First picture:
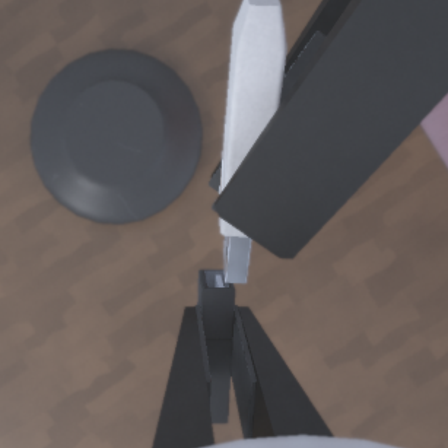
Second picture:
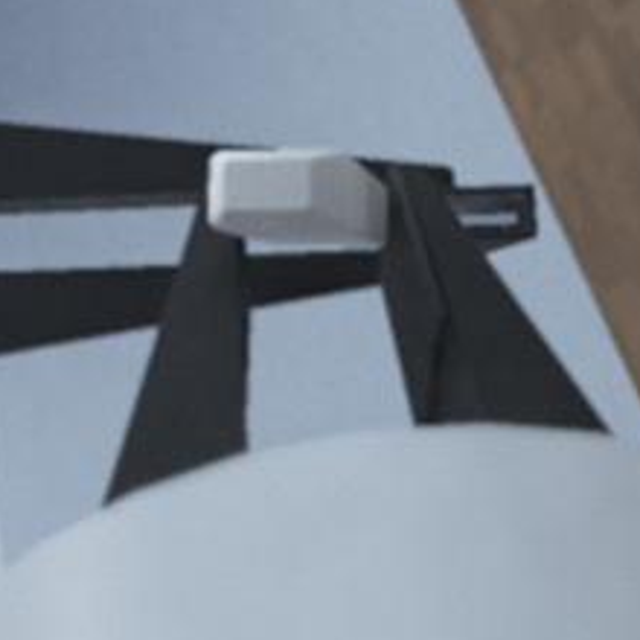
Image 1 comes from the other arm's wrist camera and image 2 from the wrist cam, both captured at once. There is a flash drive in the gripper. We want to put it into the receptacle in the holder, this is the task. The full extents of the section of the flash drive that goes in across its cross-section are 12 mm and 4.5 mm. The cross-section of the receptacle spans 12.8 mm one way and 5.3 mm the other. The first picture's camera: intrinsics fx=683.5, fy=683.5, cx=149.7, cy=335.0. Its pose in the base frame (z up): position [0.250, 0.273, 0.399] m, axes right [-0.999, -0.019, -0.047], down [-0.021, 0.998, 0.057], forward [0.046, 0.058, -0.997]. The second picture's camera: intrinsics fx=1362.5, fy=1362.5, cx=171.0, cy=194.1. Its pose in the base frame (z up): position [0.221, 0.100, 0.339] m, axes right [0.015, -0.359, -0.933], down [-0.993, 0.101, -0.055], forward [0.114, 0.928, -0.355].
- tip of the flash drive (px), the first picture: (234, 267)
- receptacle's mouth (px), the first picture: (216, 278)
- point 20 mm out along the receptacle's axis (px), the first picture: (219, 199)
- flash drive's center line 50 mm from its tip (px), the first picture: (260, 23)
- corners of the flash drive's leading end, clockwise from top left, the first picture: (223, 252), (243, 252), (246, 284), (224, 283)
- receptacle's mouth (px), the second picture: (484, 212)
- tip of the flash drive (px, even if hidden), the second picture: (345, 222)
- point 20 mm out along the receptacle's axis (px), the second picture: (518, 197)
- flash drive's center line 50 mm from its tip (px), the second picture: (273, 188)
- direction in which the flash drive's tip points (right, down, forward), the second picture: [0.27, 0.09, 0.96]
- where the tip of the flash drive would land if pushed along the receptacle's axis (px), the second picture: (336, 229)
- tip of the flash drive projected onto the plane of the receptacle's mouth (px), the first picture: (231, 311)

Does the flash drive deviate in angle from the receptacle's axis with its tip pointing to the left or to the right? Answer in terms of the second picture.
right

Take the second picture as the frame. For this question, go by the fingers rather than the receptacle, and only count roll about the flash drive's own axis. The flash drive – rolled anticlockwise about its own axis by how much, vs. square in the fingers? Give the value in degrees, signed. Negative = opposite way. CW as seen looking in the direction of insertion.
0

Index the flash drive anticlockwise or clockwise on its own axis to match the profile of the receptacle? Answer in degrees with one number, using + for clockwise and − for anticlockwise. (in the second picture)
-3

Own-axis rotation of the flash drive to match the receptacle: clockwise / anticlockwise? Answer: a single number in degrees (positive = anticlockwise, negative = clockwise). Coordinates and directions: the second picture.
3

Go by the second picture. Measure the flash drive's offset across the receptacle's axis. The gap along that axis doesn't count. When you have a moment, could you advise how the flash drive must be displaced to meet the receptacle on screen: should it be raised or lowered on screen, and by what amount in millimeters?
Raised, 2 mm

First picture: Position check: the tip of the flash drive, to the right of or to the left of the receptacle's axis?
right

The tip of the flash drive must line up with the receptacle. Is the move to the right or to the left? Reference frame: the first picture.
left
